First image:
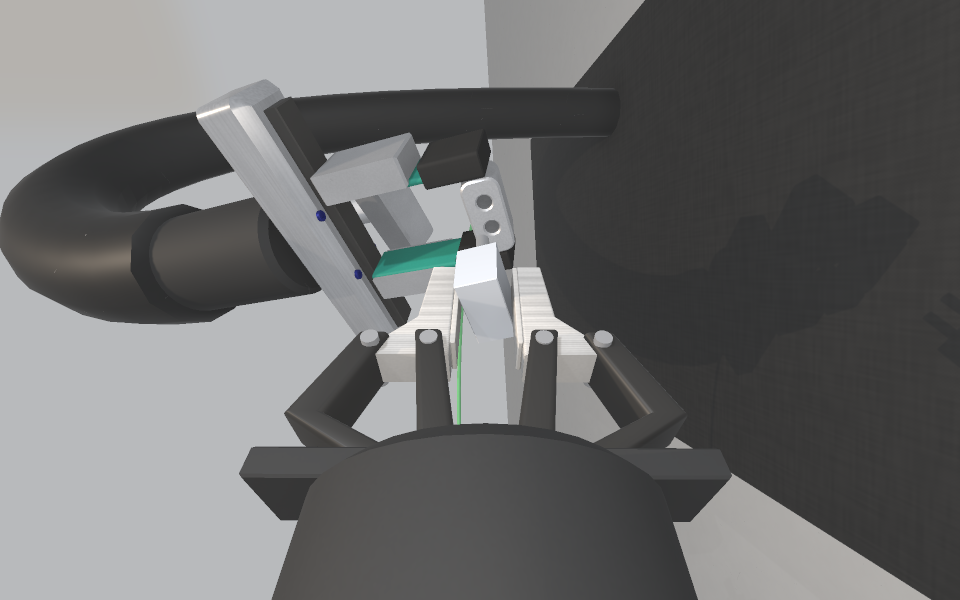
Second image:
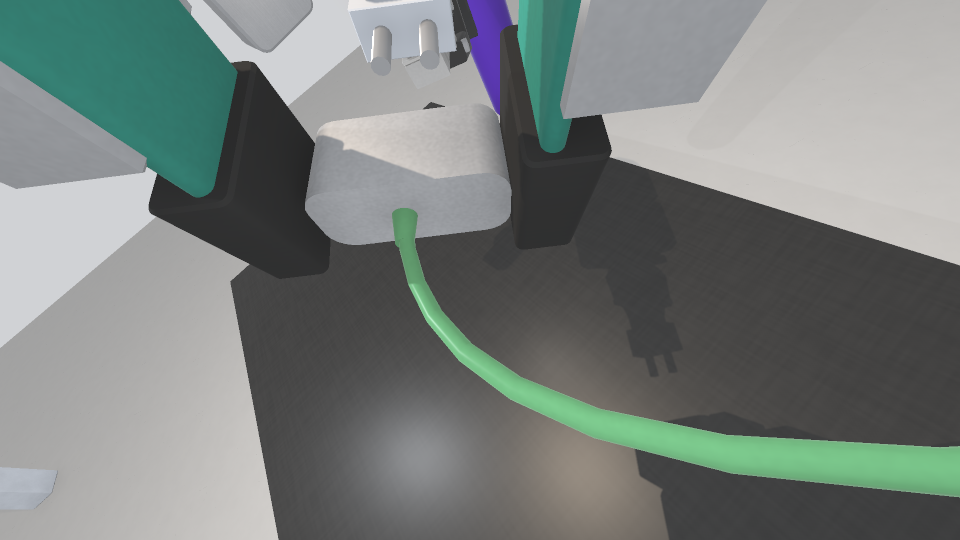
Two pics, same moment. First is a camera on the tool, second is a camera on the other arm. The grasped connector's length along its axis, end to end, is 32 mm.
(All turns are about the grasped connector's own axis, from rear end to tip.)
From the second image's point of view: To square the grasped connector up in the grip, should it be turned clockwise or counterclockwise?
Counterclockwise
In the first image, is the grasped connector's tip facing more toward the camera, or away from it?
Away
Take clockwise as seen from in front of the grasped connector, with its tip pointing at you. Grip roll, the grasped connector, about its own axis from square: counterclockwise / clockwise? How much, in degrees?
Clockwise, 16°
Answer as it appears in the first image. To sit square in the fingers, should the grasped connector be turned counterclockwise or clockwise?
Clockwise
